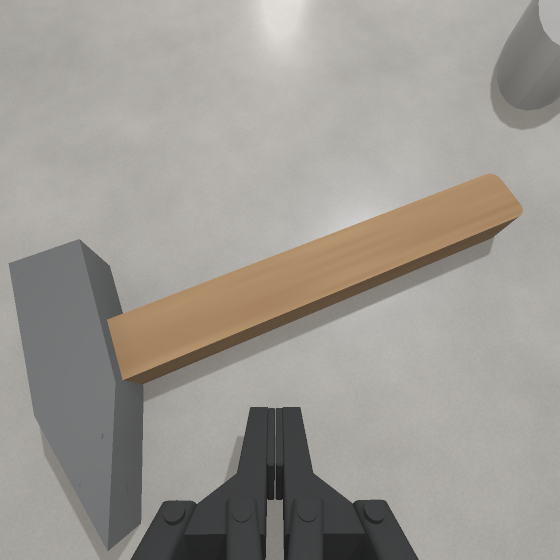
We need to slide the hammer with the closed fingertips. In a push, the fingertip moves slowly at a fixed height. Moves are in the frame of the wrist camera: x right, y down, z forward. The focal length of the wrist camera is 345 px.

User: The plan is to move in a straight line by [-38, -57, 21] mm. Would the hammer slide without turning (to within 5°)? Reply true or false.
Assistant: false

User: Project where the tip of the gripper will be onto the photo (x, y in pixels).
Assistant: [175, 251]

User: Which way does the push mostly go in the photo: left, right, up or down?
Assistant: up

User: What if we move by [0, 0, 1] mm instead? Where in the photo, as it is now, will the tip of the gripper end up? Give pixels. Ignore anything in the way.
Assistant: [274, 423]
